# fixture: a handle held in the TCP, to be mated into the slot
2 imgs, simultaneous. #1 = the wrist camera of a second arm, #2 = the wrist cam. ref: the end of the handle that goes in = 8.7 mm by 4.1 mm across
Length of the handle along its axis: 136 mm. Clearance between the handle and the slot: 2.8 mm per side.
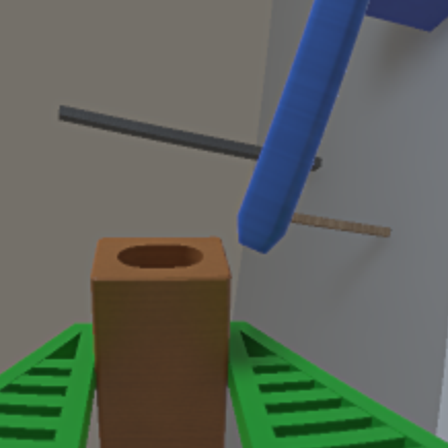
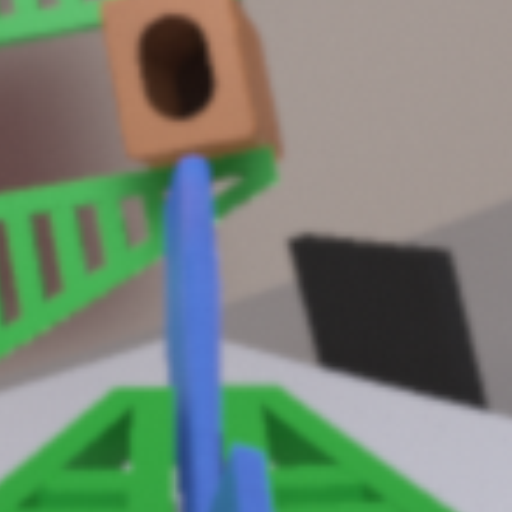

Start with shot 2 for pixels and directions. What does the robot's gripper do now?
Tilt the handle's rear end 8 degrees to the left and 18 degrees toward the top of the picture, pivoting on its leading end. Twist it 30 degrees anticlockwise, as seen from its rear end. Shift the handle 15.0 mm toward the top of the picture. Then guide it straight in.
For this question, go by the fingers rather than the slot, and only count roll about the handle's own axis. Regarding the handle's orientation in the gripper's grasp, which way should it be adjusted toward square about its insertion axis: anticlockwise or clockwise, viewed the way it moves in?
Anticlockwise
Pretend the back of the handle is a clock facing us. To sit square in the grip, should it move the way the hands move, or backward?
It should move backward, 18°.
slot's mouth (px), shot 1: [160, 256]
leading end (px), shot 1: [252, 247]
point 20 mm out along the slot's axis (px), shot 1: [159, 138]
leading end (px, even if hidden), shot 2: [187, 181]
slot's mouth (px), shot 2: [175, 67]
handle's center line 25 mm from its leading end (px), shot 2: [189, 240]
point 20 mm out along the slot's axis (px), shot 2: [151, 45]
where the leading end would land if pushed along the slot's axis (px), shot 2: [188, 181]
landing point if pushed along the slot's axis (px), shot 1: [252, 256]
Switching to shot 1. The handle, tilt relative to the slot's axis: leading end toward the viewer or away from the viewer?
toward
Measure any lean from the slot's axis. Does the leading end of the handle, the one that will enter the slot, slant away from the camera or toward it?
toward
